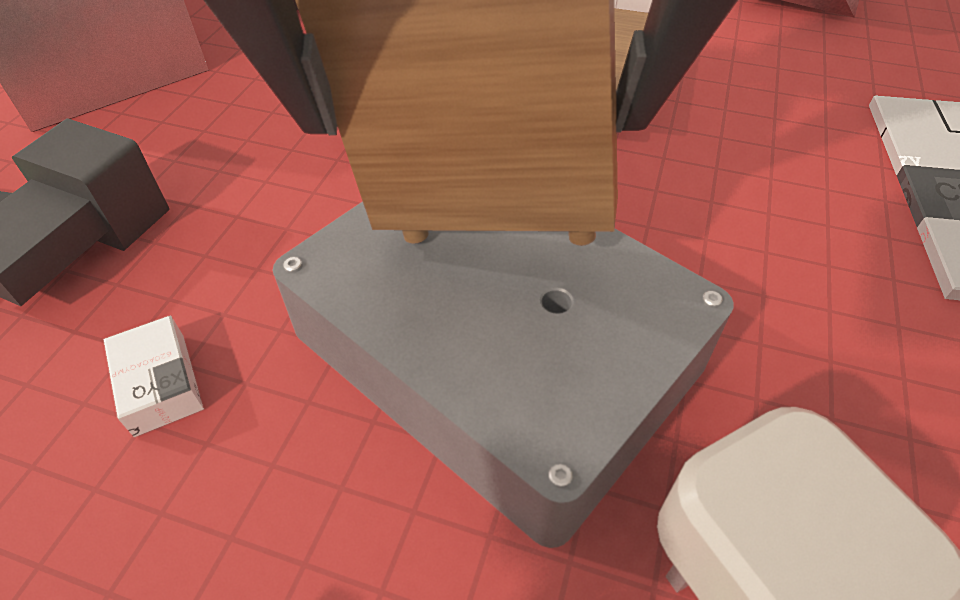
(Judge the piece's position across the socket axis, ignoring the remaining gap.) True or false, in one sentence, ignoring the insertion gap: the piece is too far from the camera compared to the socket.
True, it is too far from the camera.
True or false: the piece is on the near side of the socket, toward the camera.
False
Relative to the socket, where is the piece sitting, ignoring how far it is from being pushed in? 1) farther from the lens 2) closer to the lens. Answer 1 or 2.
1
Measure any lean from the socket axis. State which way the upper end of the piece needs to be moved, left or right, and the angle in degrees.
Right, 9 degrees
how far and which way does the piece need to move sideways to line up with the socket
1.7 mm left
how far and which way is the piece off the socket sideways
1.7 mm right
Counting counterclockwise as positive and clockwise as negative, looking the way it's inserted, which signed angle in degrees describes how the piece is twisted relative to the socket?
30°
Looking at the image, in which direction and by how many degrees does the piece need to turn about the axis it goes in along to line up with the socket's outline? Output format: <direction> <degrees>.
clockwise 30
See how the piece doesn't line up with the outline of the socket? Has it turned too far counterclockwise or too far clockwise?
counterclockwise
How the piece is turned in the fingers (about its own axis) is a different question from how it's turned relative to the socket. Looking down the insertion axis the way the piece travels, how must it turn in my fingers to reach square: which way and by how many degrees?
Counterclockwise, 13 degrees
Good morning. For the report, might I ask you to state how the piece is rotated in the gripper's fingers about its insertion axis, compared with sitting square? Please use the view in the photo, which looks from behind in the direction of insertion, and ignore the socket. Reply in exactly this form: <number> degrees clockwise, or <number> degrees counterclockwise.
13 degrees clockwise
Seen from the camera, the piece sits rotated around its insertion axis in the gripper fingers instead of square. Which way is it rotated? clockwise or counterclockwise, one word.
clockwise
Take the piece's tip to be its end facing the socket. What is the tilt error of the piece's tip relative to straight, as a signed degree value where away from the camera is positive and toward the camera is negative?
-7°
